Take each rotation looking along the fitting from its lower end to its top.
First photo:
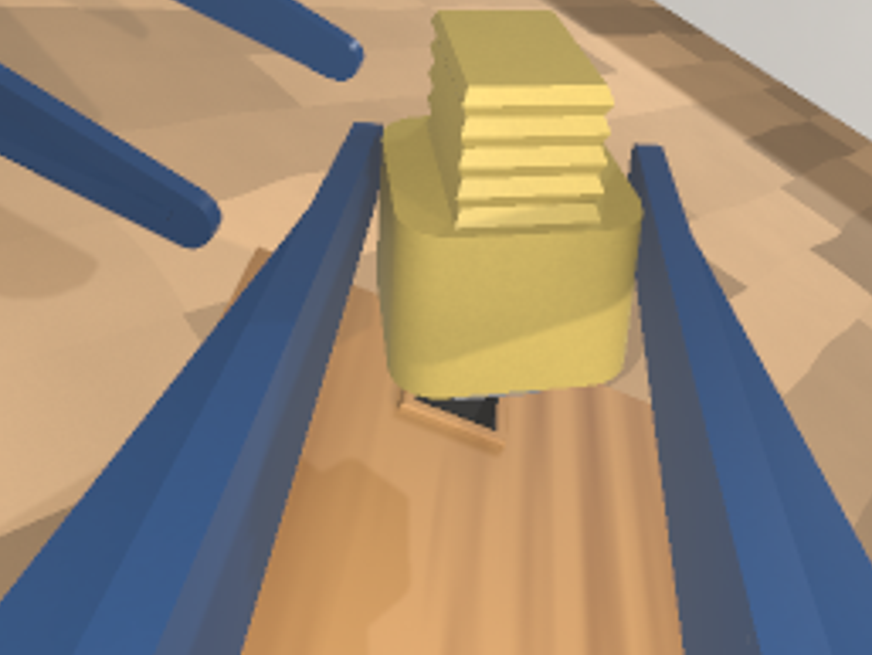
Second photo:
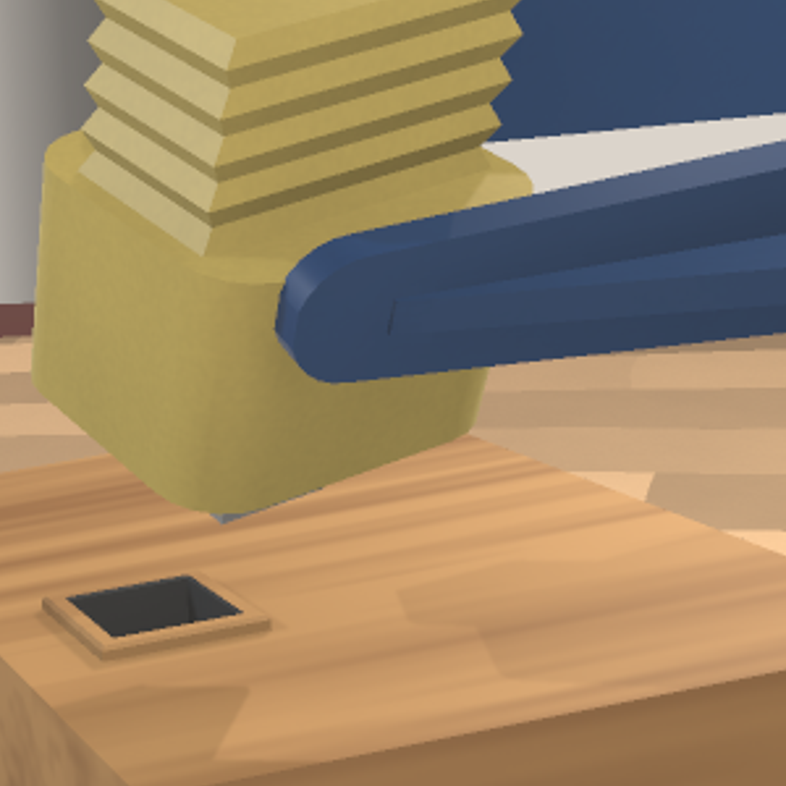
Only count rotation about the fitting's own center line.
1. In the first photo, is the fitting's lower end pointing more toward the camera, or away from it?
away
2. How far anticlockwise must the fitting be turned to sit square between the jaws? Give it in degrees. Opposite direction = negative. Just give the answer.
13
